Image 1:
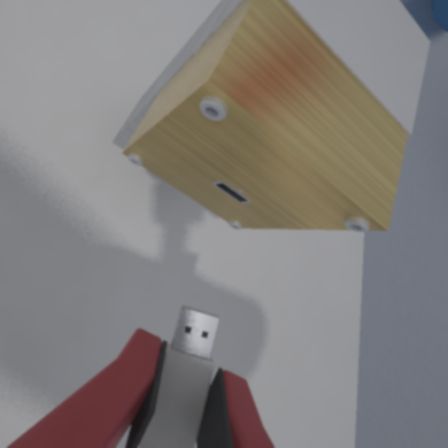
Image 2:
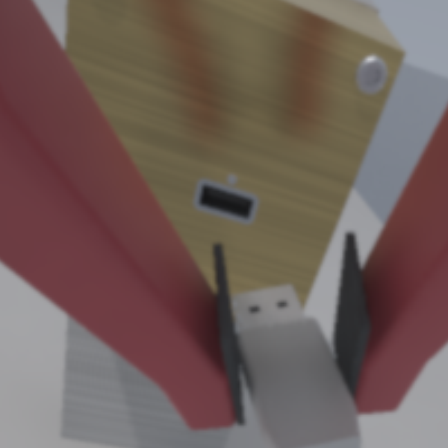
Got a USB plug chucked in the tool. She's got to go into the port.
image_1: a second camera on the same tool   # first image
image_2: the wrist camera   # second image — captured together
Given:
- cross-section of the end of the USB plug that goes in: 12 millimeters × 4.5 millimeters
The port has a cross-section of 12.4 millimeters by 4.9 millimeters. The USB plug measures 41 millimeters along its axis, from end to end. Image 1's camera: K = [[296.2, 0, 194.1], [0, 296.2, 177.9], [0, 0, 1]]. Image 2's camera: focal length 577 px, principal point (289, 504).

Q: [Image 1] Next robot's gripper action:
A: Tilt the USB plug's back end 8° left and 7° to the near side, pivoting on its tip. Roll it 21° clockwise, as seen from its back end. Move the USB plug 5.9 mm left and 2.5 mm to the near side. Then guide it straight in.

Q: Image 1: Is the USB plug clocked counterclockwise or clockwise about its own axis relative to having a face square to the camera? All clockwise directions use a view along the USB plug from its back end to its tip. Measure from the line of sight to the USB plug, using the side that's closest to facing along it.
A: Clockwise
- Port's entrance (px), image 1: (231, 192)
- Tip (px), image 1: (200, 311)
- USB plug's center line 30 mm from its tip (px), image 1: (171, 420)
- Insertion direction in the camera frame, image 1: [0.42, -0.83, 0.36]
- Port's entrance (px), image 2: (226, 202)
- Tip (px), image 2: (262, 298)
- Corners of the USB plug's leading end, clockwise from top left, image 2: (231, 294), (291, 283), (292, 302), (233, 313)
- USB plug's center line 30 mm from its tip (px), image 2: (302, 407)
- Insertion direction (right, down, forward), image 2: [-0.09, -0.77, 0.63]
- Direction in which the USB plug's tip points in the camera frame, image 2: [-0.25, -0.80, 0.54]
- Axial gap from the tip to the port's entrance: 39.9 mm
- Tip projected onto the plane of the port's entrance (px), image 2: (253, 206)
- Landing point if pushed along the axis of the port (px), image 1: (245, 201)

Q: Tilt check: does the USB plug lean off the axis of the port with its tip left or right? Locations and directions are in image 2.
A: Left

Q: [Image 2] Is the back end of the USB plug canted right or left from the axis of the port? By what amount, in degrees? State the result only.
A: Right, 9°
